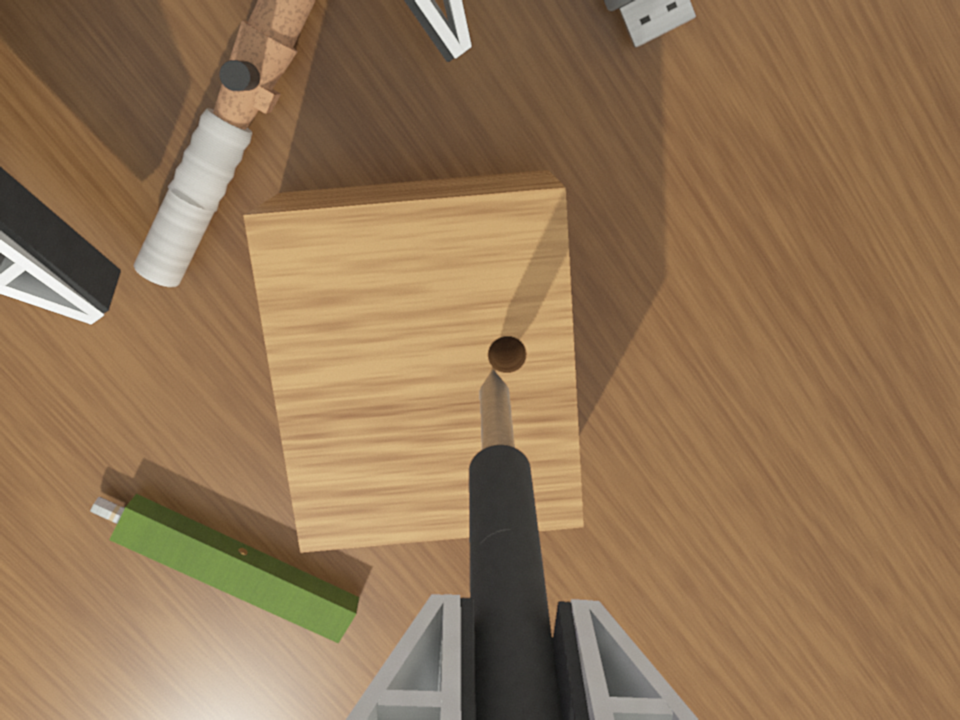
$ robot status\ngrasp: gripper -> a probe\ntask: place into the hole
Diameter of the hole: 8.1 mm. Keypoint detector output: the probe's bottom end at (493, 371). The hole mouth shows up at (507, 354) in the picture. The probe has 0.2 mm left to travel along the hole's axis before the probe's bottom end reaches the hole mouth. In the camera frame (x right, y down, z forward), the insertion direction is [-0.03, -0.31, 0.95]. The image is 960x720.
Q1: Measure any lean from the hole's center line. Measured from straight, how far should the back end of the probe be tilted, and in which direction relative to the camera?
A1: 8°, toward the camera

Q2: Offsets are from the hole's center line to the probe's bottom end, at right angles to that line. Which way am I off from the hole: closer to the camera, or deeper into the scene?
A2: Deeper into the scene.

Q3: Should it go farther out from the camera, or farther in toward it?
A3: Farther in toward the camera, 3 mm.
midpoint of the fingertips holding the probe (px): (510, 645)
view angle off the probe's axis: 27°
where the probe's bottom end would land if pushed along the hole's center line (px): (492, 371)
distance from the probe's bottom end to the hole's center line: 0.5 cm
